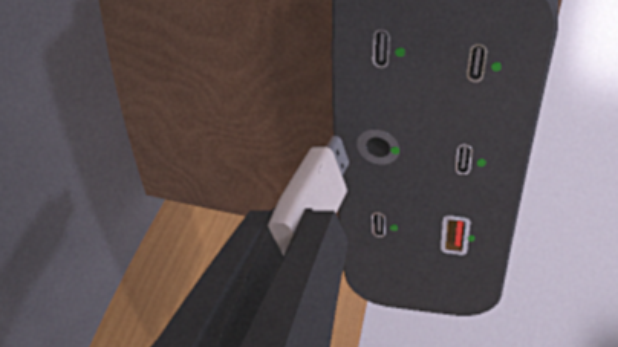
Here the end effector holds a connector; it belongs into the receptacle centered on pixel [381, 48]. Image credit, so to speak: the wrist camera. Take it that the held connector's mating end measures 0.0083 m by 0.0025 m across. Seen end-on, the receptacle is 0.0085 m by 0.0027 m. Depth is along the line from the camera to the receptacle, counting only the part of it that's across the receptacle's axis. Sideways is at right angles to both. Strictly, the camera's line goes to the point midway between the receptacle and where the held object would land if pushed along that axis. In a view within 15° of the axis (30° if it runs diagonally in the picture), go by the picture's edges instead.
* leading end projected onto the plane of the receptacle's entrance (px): [347, 131]
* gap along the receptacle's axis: 6.7 mm
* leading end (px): [340, 150]
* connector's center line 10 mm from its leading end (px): [324, 178]
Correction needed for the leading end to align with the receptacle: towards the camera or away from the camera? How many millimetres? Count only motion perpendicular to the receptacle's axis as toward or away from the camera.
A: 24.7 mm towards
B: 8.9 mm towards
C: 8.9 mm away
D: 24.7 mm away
A
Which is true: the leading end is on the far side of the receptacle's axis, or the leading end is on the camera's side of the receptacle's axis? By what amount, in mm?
24.7 mm to the far side
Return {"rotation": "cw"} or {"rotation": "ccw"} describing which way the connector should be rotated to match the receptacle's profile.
{"rotation": "cw"}
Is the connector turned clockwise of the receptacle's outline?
No.
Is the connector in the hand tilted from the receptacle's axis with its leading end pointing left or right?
right
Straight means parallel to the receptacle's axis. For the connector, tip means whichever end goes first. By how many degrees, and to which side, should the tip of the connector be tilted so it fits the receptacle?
7° to the left
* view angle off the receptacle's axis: 33°
